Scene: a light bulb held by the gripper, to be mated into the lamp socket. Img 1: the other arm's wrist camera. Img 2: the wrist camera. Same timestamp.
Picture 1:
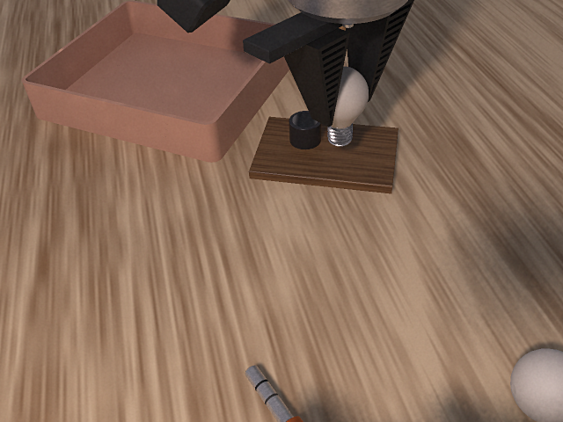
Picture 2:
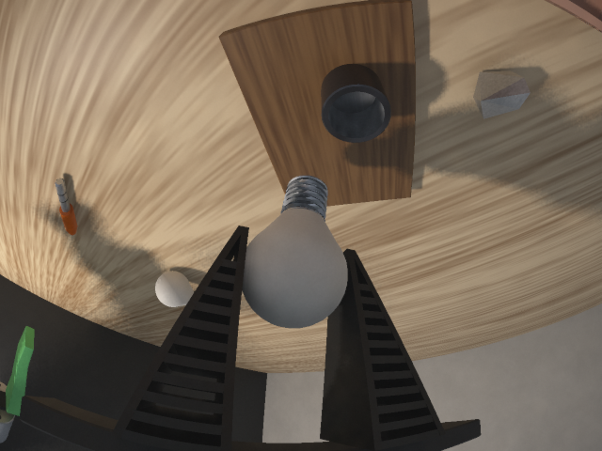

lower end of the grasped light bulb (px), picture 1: (340, 138)
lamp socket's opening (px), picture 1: (305, 119)
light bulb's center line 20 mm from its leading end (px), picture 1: (340, 111)
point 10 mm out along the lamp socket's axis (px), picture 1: (304, 105)
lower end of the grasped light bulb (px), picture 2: (307, 188)
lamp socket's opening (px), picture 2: (356, 116)
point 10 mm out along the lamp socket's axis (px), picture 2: (360, 137)
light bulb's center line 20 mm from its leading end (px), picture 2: (299, 239)
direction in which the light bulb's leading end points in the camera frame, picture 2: [0.13, -0.81, 0.56]
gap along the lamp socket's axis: 3.0 mm
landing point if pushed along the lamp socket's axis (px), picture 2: (307, 182)
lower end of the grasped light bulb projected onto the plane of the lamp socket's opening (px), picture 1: (339, 142)
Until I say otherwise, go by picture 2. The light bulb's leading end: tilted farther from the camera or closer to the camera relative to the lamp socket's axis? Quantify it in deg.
0.2 degrees closer
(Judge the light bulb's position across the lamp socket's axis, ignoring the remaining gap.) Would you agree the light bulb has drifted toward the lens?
No
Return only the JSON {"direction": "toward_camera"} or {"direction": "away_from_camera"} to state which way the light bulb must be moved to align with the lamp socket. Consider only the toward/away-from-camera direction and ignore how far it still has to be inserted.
{"direction": "toward_camera"}
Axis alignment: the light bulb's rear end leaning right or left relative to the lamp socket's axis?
left
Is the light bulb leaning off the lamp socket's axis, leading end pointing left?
no
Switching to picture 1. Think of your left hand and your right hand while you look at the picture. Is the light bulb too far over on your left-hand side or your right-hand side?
It's too far over on the right-hand side.
